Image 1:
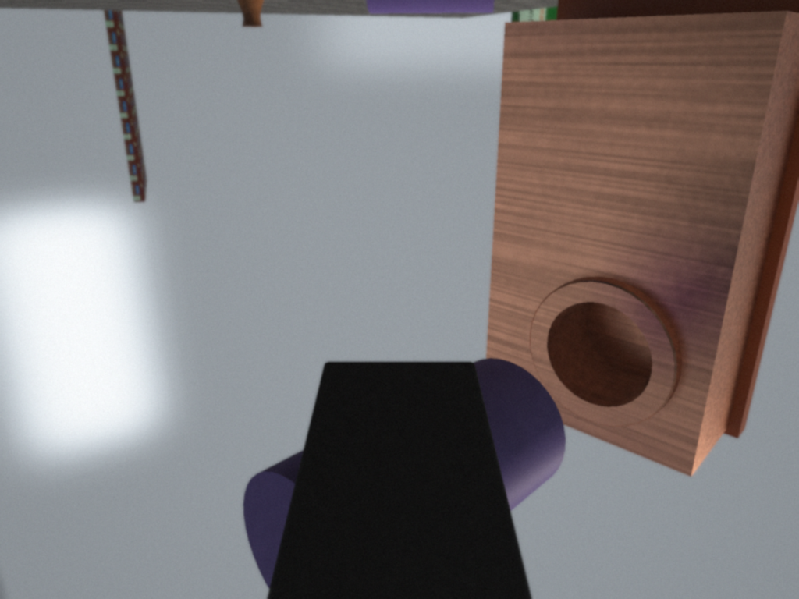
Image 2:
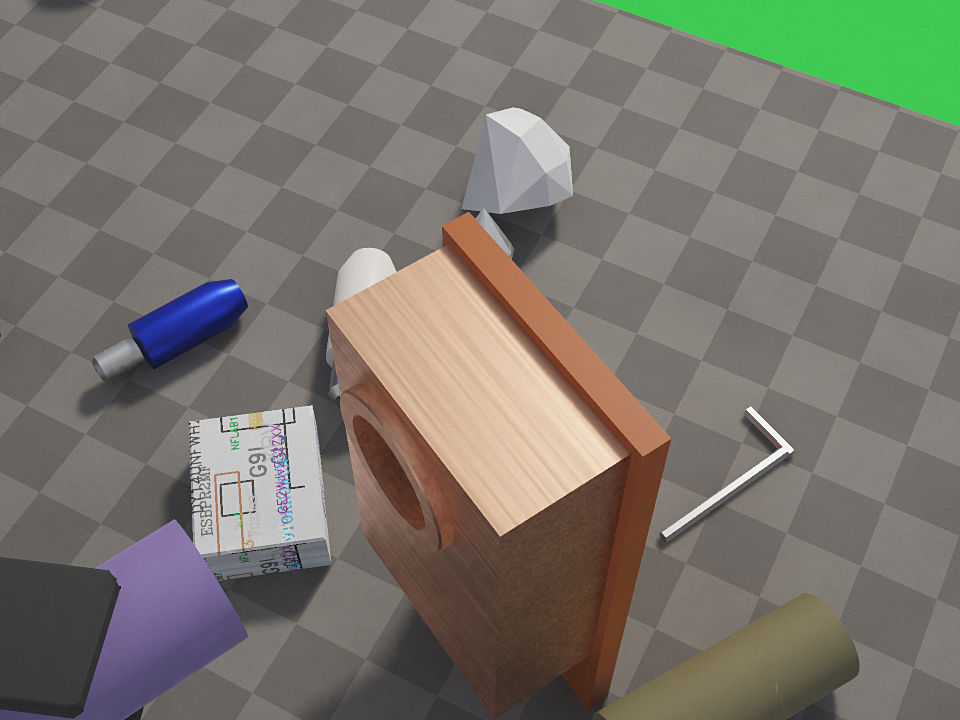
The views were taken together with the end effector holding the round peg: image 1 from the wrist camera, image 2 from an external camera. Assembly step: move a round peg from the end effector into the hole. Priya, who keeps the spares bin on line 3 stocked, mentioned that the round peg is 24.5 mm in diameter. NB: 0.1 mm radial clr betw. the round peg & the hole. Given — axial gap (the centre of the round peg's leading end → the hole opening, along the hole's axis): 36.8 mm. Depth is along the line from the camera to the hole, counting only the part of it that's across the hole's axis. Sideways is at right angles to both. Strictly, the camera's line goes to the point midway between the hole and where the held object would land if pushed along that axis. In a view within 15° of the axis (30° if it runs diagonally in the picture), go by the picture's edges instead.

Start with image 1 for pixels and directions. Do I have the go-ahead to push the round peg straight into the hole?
Yes. It's lined up and straight, so slide it straight in.
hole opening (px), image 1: (596, 355)
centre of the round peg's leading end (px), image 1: (505, 422)
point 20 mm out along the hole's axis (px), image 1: (551, 388)
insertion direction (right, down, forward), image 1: [0.67, -0.27, 0.69]
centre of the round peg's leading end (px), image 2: (211, 578)
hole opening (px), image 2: (388, 473)
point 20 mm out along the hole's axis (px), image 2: (294, 529)
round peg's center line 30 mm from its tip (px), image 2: (55, 677)
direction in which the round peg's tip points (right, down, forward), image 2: [0.81, -0.50, 0.31]
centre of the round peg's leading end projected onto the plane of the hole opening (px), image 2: (388, 473)
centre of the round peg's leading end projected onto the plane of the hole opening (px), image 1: (596, 355)
